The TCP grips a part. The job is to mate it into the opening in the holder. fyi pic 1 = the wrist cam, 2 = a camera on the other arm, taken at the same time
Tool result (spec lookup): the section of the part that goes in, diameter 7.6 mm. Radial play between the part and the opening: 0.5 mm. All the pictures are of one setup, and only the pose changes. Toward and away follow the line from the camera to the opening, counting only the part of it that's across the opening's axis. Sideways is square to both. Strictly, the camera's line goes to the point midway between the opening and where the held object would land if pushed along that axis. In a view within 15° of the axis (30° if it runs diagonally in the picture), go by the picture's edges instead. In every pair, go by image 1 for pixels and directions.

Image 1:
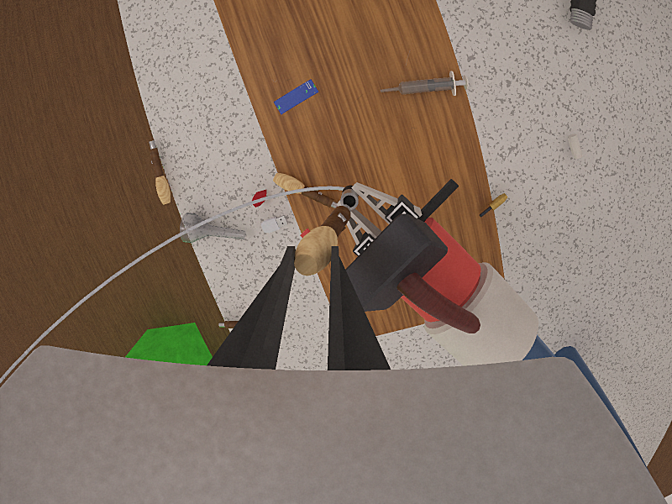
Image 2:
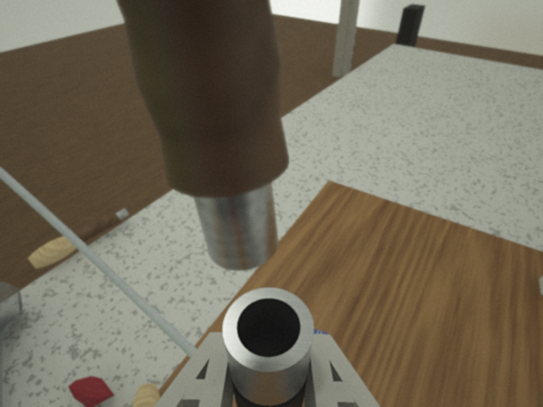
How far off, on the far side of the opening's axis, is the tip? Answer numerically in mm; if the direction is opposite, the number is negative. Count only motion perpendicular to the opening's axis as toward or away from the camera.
1.8

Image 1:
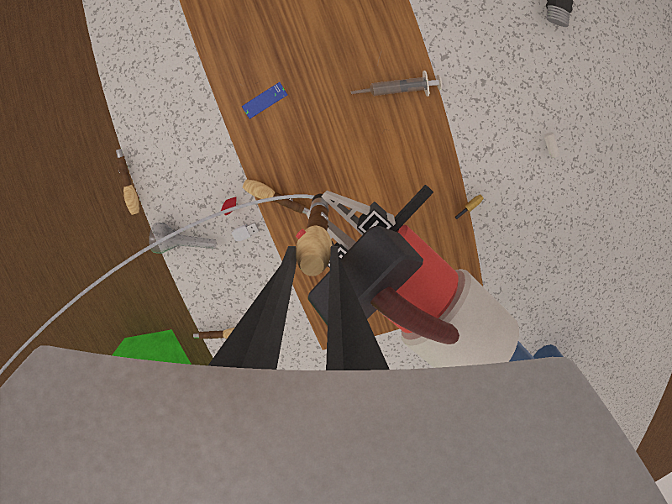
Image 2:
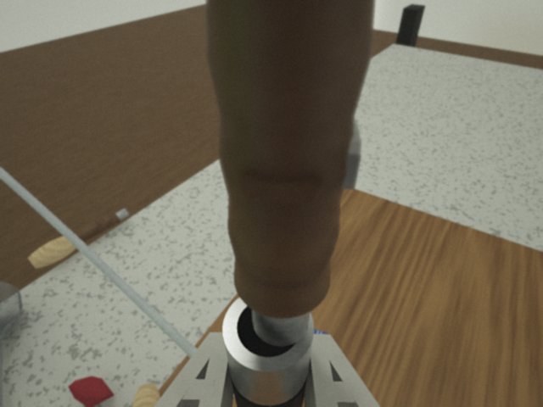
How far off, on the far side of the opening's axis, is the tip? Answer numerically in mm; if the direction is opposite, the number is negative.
-1.7
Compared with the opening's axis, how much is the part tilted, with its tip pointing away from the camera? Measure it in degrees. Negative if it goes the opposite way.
0.0

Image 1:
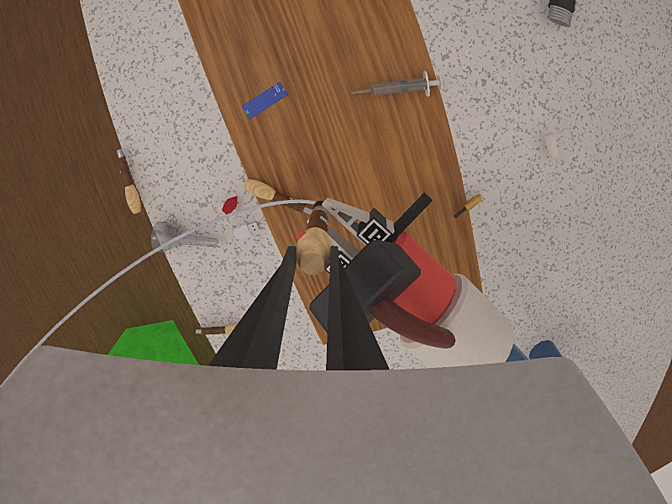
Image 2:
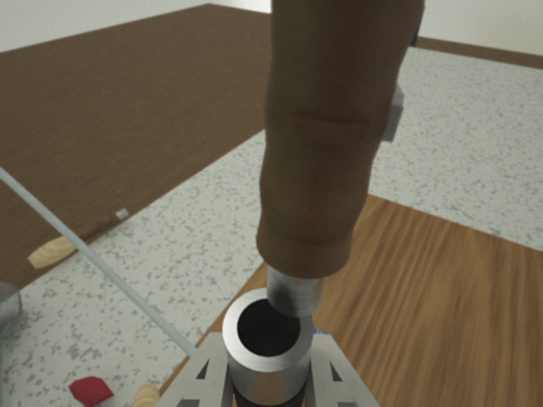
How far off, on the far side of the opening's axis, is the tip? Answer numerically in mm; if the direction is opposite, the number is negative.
-4.6
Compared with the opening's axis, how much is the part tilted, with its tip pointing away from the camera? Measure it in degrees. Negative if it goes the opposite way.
4.9

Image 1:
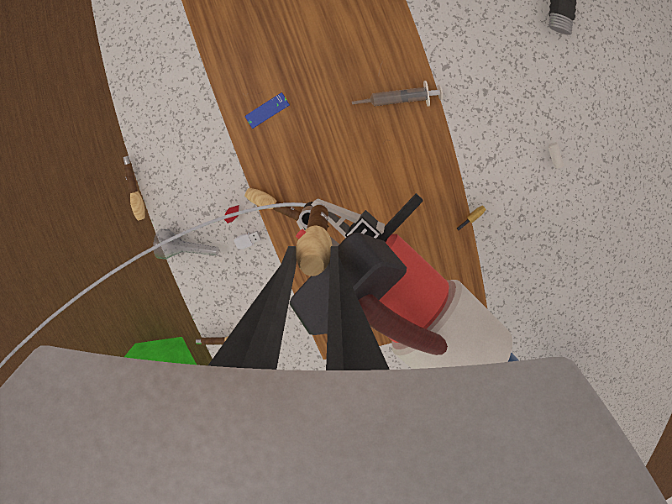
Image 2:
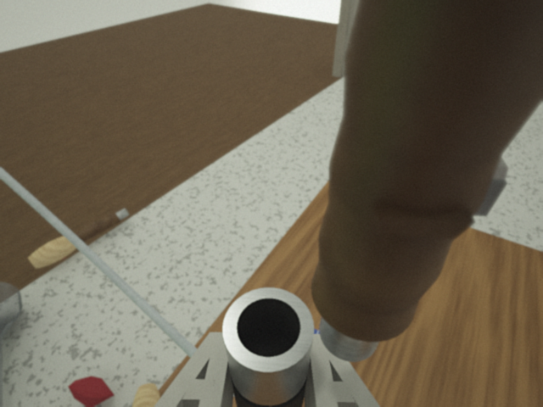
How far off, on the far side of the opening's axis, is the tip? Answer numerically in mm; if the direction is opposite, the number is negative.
-9.3
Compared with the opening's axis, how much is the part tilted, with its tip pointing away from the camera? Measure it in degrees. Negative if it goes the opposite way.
-0.8
